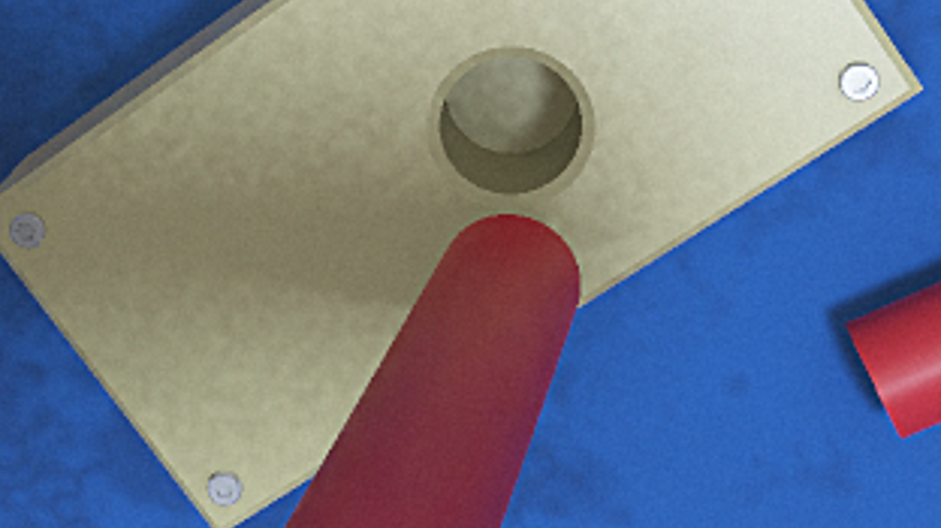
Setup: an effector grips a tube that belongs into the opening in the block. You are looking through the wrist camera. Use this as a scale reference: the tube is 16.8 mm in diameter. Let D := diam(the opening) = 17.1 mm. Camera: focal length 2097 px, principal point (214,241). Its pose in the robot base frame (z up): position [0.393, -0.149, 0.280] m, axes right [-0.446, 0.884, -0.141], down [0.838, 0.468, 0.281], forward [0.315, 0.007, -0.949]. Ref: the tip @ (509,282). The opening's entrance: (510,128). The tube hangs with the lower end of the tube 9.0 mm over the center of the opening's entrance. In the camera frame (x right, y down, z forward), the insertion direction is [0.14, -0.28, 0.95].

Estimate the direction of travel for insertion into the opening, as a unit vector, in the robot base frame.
[0.00, 0.00, -1.00]
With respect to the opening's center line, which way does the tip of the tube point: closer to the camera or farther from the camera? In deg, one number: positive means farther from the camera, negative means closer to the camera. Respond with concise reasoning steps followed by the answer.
Tip at (509,282)
50 mm back along its center line: (438,436)
If it were straight, that would be at (505,439)
The difference has a component of 1.3 px farther from the camera
At about 9.71 px/mm, that's 1.3 / 9.71 = 0.1 mm
Its tail end leans asin(0.1 / 50) = 0° that way
=> 0
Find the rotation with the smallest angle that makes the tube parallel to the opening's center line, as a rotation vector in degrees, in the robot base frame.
[-6, -4, 0]
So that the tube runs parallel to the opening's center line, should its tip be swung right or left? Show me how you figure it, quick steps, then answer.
Tip at (509,282)
50 mm back along its center line: (438,436)
If it were straight, that would be at (505,439)
The difference has a component of 66.9 px left
At about 10.49 px/mm, that's 66.9 / 10.49 = 6.4 mm
Its tail end leans asin(6.4 / 50) = 7° that way, so its tip points right
=> Left
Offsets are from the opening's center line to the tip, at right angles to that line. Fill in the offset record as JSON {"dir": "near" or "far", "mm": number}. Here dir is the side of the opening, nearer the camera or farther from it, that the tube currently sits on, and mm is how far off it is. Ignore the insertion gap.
{"dir": "far", "mm": 16.5}
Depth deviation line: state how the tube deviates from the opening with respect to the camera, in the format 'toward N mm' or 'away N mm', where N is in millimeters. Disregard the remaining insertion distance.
away 16.5 mm
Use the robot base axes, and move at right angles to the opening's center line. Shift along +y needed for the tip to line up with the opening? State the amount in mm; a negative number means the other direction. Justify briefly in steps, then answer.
Move right ≈ -0.4 mm, along [-0.46, 0.89, 0.00]
Move farther from the camera ≈ -16.5 mm, along [0.89, 0.46, 0.00]
y: -0.4 × 0.89 + -16.5 × 0.46 = -7.9 mm
=> -7.9
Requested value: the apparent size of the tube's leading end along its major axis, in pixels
143 px
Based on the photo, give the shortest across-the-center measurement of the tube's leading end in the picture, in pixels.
133 px
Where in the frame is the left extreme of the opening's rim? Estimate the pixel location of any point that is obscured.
(438,127)
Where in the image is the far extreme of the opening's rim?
(508,197)
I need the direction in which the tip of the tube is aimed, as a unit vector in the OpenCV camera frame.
[0.27, -0.28, 0.92]
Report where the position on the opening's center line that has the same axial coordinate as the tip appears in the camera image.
(509,146)
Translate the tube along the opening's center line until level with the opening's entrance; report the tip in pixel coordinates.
(510,260)
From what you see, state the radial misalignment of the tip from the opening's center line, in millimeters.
16.5 mm
